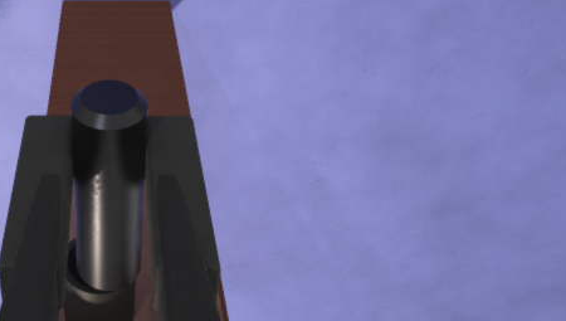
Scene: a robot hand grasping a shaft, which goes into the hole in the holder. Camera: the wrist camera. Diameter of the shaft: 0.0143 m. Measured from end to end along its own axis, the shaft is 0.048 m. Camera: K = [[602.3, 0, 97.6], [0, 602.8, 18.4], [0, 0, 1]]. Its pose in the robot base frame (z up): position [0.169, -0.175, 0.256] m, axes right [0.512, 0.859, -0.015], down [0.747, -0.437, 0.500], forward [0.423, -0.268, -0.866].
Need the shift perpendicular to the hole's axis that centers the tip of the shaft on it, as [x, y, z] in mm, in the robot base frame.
[-1.2, -2.0, -3.5]
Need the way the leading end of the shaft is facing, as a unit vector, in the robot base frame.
[0.86, -0.51, 0.00]
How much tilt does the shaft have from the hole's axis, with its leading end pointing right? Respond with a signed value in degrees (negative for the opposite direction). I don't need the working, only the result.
0
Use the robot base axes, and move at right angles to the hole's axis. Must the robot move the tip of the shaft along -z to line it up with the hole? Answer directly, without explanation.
Yes
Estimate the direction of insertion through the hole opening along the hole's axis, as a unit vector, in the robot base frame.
[0.86, -0.51, 0.00]
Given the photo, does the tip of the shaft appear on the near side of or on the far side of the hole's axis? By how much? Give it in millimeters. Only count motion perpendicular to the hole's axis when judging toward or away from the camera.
4 mm to the near side
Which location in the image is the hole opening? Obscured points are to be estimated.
[98, 260]
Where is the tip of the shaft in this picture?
[108, 267]
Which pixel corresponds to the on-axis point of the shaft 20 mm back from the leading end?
[108, 203]
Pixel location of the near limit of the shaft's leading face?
[109, 288]
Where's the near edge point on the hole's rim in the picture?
[98, 288]
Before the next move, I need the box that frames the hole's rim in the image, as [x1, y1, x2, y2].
[67, 235, 130, 288]
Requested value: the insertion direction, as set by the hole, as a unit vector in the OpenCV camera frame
[0.01, 0.87, 0.50]
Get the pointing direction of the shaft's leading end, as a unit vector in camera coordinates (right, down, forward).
[0.01, 0.87, 0.50]
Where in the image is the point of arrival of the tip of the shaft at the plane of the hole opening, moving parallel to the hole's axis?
[108, 274]
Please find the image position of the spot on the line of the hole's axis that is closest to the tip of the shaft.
[98, 254]
